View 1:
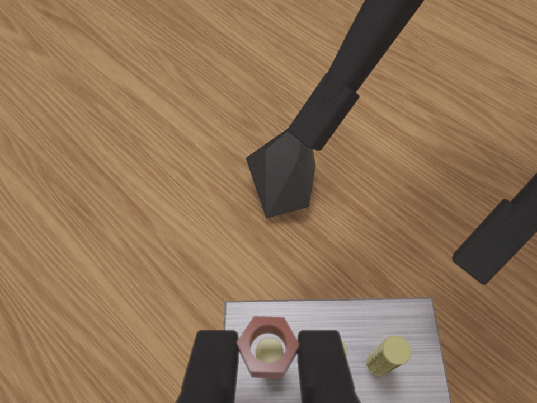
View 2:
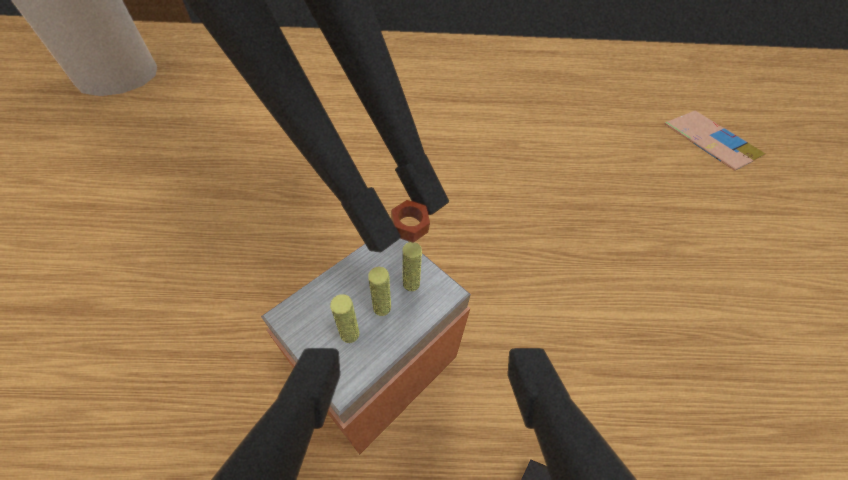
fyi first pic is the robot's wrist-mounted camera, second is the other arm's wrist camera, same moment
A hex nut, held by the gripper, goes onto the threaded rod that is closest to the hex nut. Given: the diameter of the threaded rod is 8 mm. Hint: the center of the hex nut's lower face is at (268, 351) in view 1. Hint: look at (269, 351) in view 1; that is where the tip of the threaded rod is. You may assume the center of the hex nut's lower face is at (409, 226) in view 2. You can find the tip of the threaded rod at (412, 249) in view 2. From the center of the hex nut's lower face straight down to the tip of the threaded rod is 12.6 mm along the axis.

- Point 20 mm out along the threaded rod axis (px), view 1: (267, 338)
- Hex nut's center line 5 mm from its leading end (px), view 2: (410, 218)
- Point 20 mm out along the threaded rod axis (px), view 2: (412, 216)
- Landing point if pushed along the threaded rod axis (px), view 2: (409, 246)
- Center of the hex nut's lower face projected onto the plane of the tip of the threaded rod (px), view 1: (269, 358)
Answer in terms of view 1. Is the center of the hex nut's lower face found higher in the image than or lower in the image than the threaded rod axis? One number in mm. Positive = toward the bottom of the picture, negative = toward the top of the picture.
1.8
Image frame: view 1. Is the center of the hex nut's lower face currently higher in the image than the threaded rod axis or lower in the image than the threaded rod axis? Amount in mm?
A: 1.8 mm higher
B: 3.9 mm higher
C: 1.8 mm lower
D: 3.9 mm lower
C
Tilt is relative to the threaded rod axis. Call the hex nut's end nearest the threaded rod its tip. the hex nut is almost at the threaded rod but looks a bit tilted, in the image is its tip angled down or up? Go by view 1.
its tip is angled down.
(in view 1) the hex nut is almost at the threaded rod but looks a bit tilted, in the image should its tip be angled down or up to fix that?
its tip should be angled up.
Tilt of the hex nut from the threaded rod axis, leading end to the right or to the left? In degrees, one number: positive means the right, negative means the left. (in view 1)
-1.5
